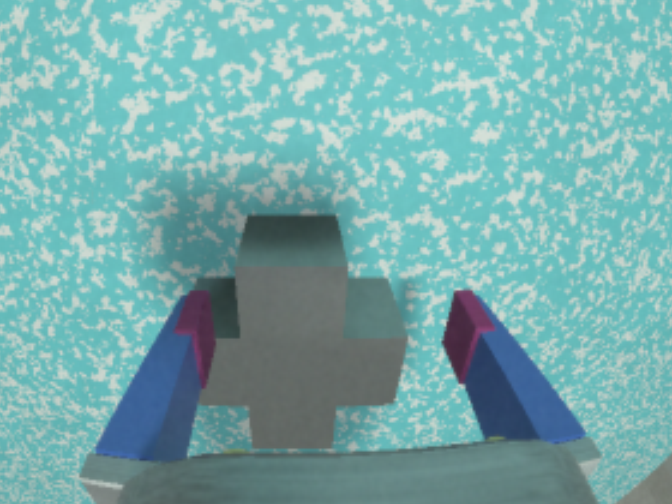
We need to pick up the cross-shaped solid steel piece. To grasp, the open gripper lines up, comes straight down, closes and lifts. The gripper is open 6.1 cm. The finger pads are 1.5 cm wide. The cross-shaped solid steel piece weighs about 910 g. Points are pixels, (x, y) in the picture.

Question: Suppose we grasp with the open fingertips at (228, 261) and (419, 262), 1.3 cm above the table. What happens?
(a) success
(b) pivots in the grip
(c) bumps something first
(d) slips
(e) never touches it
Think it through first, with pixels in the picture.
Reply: Way in: clear.
The fingers overlap it by 2.2 cm from their tips.
Width at the pads: 3.0 cm
Once gripped, the pads press on it head-on.
Weight: about 910 g
Center of mass: (292, 340), 2.8 cm horizontally from the middle of where it's gripped
That's more twist than the pads can resist.
Answer: b
